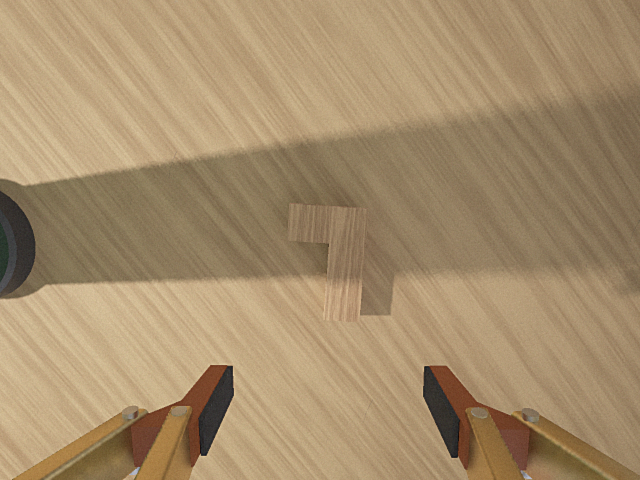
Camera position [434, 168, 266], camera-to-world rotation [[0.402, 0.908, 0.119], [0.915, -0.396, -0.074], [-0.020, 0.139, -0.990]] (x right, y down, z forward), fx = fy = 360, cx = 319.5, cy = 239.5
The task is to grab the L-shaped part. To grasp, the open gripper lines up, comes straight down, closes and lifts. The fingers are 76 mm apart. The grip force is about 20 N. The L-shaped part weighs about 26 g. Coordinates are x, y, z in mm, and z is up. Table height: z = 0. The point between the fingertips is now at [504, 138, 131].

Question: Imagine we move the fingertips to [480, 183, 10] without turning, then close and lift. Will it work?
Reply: No

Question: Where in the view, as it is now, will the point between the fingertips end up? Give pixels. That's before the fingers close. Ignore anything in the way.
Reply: [372, 239]

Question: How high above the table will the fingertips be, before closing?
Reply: 10 mm
